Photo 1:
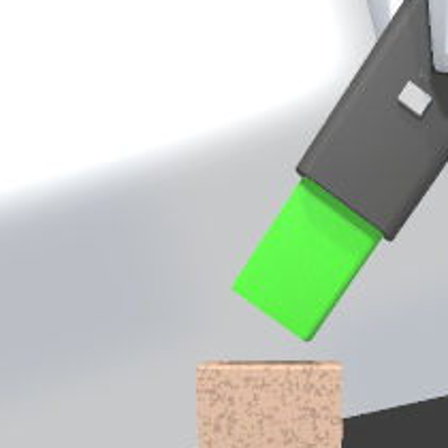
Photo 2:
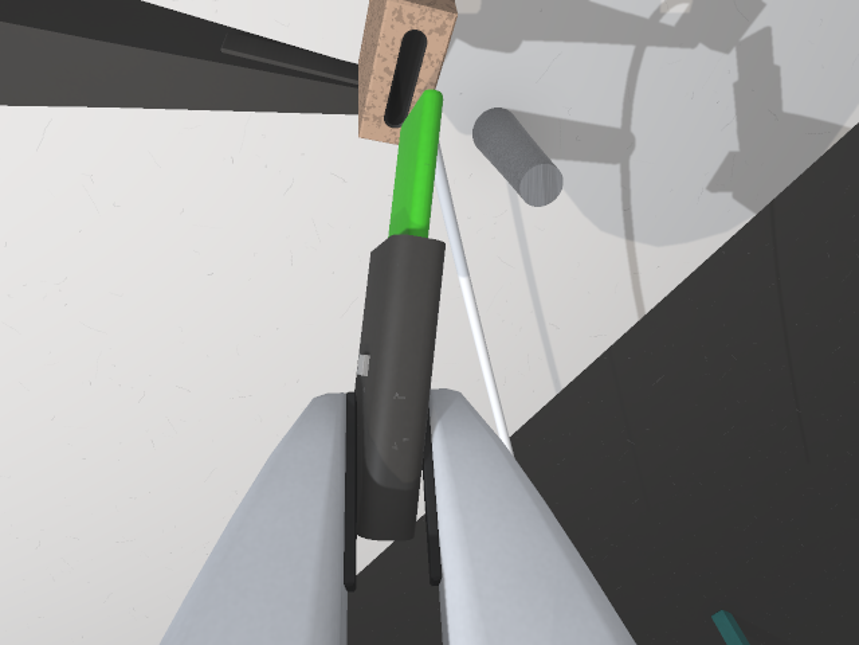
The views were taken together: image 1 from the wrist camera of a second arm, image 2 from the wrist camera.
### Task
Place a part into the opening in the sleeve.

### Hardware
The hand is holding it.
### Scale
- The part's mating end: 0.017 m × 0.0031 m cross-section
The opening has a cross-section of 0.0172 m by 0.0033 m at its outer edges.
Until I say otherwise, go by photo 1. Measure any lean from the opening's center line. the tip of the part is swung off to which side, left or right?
left

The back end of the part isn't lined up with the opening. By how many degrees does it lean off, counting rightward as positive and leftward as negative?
+35°

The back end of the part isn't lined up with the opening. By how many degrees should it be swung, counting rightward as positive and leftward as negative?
-35°

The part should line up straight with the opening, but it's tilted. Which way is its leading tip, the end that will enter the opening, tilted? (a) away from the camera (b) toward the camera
a

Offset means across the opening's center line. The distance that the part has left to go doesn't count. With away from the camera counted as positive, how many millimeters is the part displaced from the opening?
2.3 mm

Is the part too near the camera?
No
